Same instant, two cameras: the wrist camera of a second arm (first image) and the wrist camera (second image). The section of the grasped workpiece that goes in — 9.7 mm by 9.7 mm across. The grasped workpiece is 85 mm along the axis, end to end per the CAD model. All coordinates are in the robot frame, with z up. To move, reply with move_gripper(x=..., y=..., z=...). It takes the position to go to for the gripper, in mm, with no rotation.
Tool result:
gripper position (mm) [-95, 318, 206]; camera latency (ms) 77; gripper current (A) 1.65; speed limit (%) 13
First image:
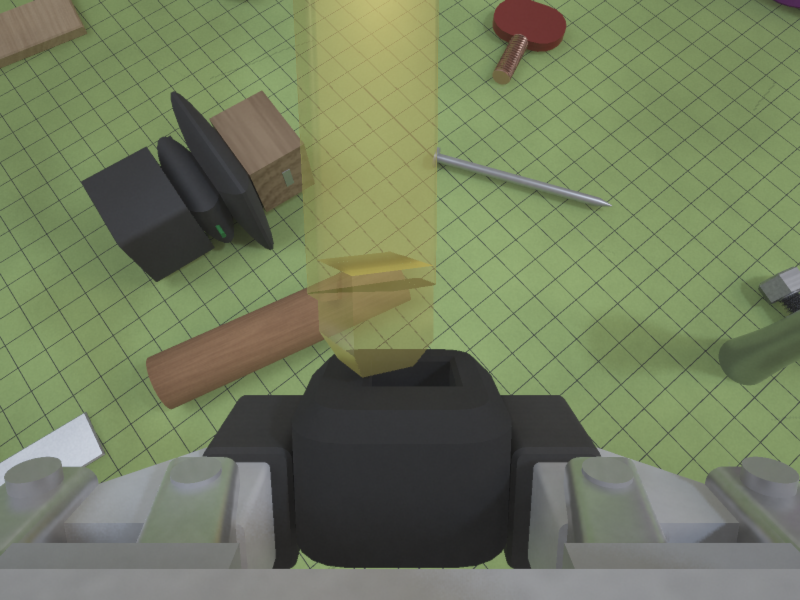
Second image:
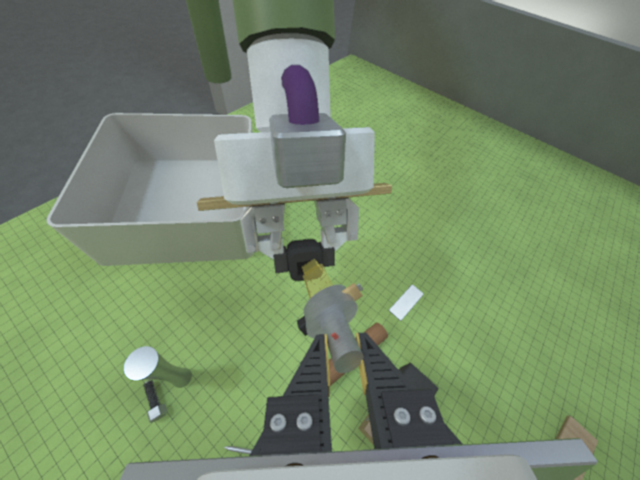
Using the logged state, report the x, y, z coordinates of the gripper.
[-95, 318, 206]
